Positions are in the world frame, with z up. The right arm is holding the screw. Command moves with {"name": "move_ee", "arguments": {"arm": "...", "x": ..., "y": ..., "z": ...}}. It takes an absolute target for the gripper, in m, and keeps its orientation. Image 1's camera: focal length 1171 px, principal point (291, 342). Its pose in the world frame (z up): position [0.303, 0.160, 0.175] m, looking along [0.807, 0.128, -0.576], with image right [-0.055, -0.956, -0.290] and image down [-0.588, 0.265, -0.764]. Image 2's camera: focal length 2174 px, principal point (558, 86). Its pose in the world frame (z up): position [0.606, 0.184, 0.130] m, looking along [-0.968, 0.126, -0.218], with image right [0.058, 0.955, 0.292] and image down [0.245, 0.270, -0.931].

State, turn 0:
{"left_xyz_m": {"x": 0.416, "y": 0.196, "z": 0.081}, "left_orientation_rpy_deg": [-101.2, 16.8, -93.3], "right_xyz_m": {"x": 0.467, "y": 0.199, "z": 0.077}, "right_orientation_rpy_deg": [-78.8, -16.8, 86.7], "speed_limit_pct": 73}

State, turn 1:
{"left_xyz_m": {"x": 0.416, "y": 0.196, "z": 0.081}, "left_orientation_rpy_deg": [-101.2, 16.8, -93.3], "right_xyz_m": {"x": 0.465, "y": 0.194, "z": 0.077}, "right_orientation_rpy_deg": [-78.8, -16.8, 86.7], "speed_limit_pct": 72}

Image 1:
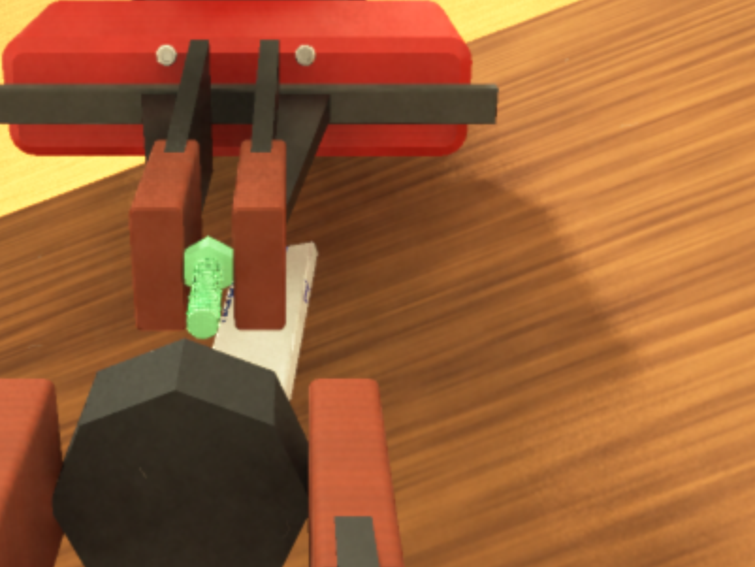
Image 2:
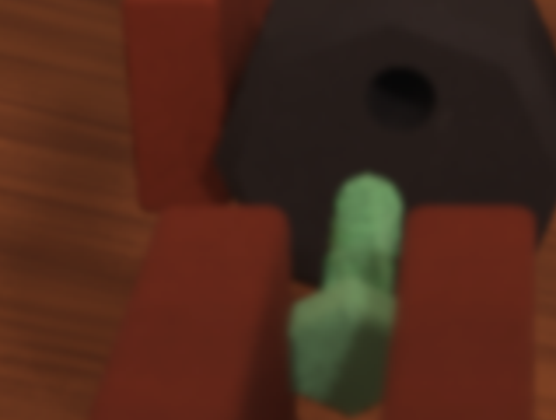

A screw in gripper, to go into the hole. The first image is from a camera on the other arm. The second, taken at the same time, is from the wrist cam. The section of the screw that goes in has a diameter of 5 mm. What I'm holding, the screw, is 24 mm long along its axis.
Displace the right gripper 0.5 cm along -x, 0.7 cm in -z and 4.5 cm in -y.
{"name": "move_ee", "arguments": {"arm": "right", "x": 0.460, "y": 0.149, "z": 0.070}}

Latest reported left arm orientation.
[-101.2, 16.8, -93.3]
